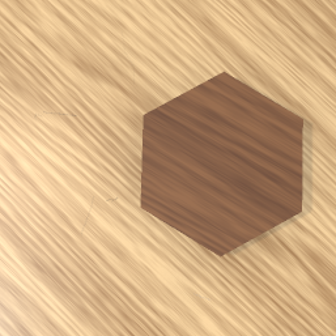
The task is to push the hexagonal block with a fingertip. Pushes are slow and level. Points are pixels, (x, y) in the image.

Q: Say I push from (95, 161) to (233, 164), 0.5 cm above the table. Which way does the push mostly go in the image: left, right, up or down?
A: right

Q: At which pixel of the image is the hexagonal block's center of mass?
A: (221, 164)

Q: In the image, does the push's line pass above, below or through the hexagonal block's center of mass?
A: Through it

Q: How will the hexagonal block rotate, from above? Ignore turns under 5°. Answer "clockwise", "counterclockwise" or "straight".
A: straight
